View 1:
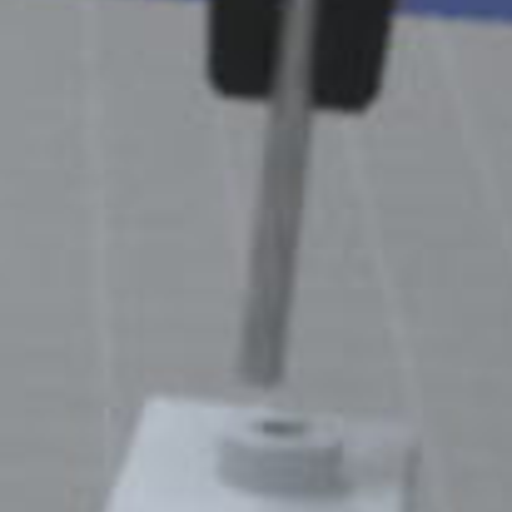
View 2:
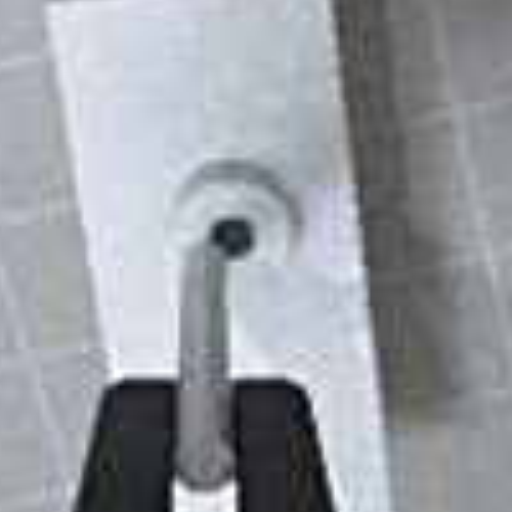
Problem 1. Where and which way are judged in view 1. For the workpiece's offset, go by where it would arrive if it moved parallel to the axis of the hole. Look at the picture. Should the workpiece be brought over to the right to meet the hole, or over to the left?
right
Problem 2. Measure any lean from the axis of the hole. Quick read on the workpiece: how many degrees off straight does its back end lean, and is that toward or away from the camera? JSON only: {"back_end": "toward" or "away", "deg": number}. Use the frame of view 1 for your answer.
{"back_end": "away", "deg": 6.5}
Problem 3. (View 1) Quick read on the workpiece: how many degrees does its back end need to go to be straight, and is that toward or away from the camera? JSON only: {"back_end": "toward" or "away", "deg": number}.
{"back_end": "toward", "deg": 6.5}
